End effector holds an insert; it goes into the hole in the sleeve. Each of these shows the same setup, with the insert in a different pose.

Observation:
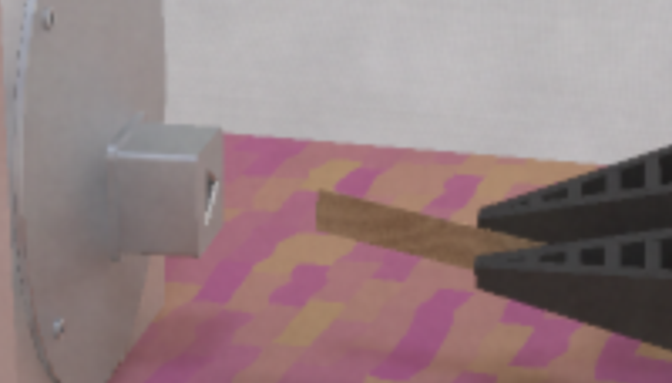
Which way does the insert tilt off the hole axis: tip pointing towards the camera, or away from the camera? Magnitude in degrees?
Away, 8 degrees
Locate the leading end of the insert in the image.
[320, 203]
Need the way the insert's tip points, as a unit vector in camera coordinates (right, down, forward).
[-0.93, -0.26, 0.28]
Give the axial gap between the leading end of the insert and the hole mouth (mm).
24.8 mm

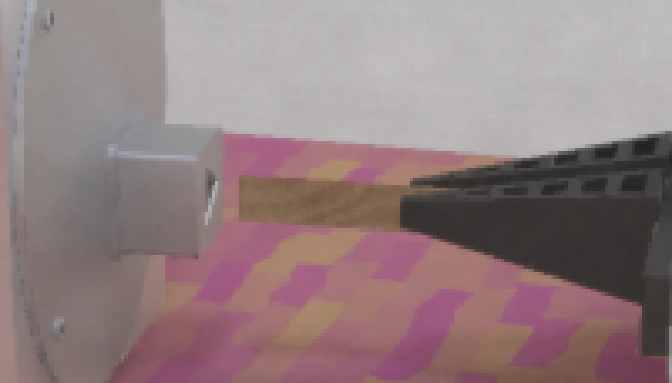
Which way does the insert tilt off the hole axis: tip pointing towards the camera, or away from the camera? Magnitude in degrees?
0 degrees
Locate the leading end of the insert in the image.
[240, 193]
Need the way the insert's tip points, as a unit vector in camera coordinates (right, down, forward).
[-0.98, -0.08, 0.16]
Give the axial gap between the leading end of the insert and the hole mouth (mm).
7.0 mm

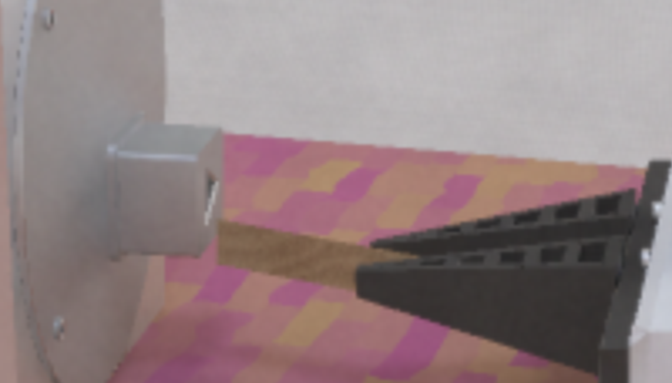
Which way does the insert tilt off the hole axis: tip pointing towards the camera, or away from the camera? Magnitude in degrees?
Away, 20 degrees
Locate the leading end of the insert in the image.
[223, 237]
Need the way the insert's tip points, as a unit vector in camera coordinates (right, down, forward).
[-0.86, -0.20, 0.47]
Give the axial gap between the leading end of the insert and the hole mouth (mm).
2.9 mm

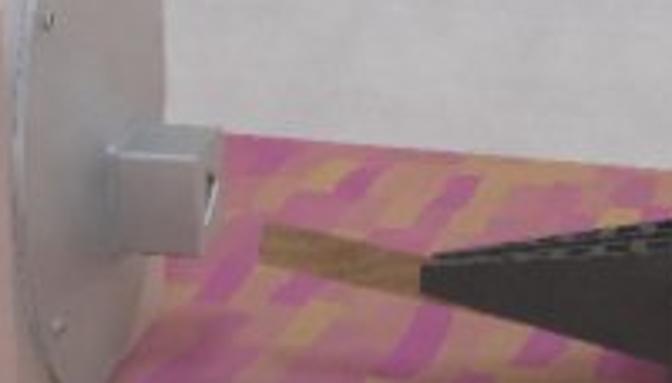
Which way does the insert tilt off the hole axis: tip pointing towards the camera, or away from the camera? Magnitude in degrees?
Away, 3 degrees
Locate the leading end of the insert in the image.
[265, 236]
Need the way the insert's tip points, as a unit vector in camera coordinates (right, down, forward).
[-0.95, -0.23, 0.19]
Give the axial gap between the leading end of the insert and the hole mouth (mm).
13.8 mm

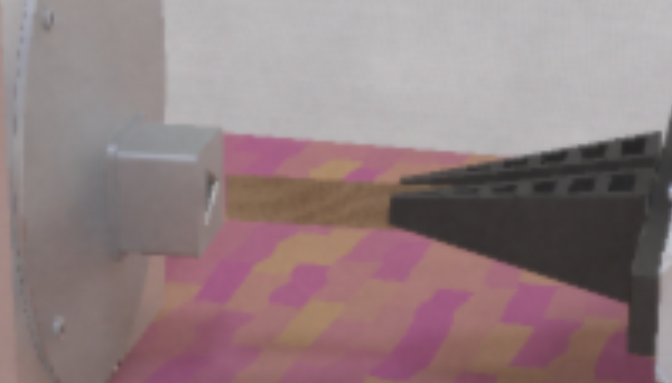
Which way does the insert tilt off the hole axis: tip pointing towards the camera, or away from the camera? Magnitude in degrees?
0 degrees
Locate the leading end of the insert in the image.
[229, 192]
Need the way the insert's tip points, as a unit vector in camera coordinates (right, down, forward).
[-0.98, -0.07, 0.16]
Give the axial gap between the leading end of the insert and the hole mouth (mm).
4.5 mm

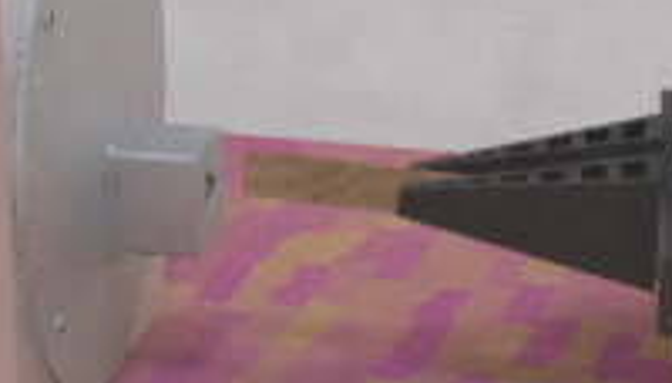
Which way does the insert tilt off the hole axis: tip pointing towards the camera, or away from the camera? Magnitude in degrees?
Away, 11 degrees
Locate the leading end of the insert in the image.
[248, 169]
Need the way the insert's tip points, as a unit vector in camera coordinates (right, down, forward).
[-0.93, -0.15, 0.34]
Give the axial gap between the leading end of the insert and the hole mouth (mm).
6.1 mm

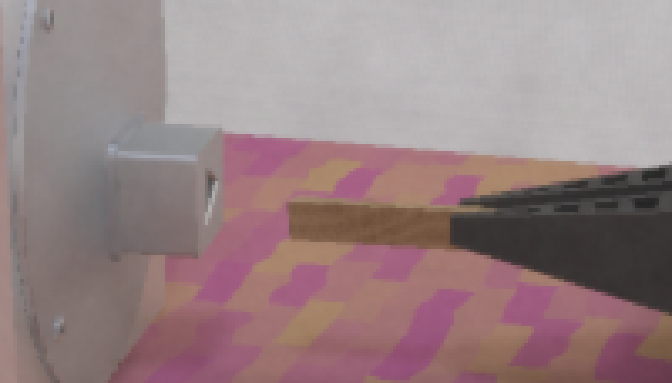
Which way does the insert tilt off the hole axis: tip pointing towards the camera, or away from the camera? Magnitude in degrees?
0 degrees
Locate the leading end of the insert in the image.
[290, 212]
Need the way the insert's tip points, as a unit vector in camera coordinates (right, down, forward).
[-0.98, -0.07, 0.16]
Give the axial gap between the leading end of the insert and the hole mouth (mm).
17.9 mm

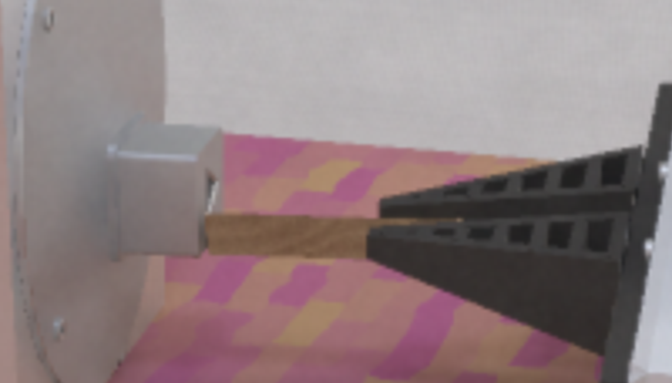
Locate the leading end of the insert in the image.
[208, 226]
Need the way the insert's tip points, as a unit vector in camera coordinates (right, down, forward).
[-0.99, -0.05, 0.16]
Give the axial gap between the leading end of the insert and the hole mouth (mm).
0.2 mm
